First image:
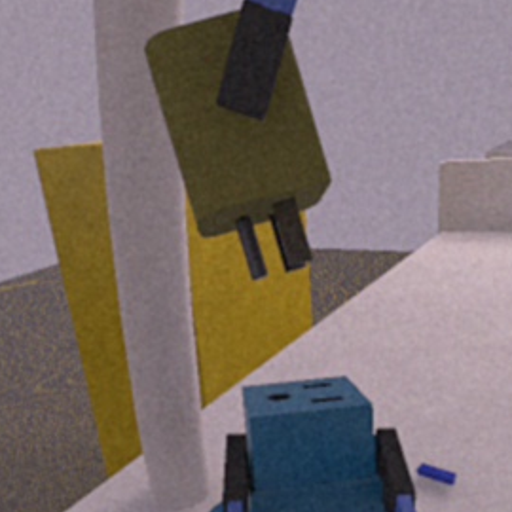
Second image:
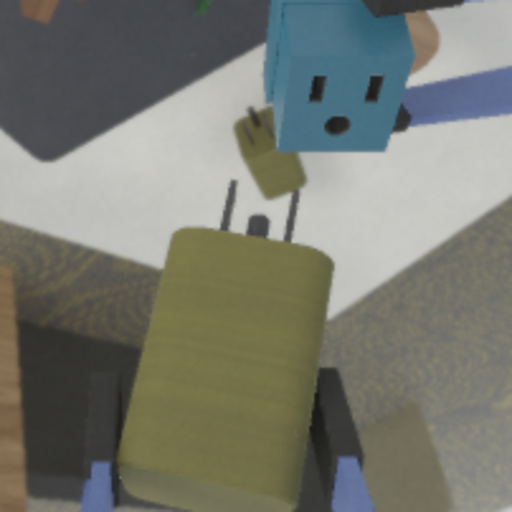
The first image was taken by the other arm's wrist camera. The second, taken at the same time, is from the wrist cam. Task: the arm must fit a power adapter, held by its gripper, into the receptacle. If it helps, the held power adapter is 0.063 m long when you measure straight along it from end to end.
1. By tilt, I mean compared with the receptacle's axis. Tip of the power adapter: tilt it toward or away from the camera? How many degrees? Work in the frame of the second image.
Away, 8°
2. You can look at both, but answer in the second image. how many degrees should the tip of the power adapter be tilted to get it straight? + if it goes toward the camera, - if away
-8°
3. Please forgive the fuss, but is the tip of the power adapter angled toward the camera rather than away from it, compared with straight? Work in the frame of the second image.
Yes
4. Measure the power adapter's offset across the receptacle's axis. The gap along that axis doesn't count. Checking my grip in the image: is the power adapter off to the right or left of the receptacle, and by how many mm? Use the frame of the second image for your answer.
Left, 19.7 mm
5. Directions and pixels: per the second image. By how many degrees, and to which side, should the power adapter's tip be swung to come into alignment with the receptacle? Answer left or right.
15 degrees, left
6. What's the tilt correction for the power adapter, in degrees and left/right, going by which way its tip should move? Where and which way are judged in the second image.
15° left
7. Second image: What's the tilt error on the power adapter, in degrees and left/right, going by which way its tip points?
15° right
